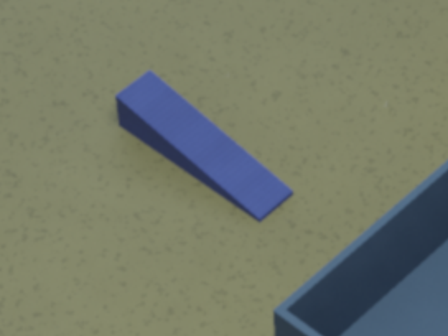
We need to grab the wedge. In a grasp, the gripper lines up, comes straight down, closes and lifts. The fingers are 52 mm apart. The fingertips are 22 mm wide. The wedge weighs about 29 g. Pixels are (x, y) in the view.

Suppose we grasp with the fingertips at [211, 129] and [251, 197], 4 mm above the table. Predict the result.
A finger hits the wedge on the way in.
